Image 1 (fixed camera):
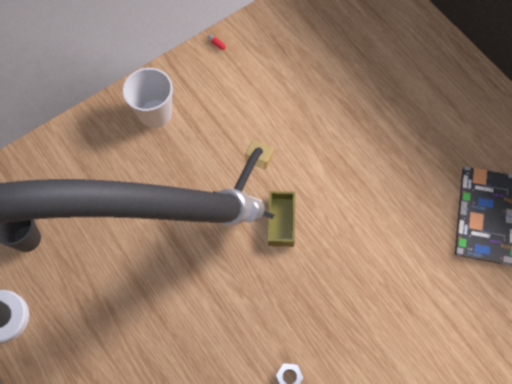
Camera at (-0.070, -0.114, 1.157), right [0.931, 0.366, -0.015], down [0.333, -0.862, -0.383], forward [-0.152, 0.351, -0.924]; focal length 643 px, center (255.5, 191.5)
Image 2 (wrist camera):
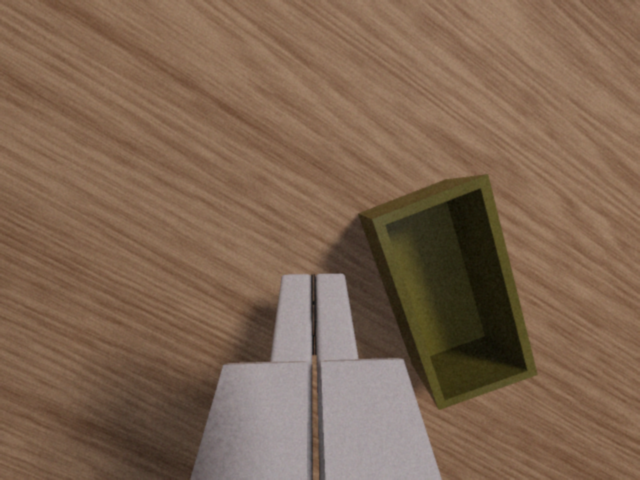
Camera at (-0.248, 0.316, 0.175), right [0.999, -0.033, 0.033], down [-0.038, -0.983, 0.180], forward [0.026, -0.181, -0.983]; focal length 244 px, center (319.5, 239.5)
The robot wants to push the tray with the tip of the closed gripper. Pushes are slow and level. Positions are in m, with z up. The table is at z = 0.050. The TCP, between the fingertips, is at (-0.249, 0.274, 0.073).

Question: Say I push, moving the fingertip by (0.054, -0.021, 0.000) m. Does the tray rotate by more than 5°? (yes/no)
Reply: yes
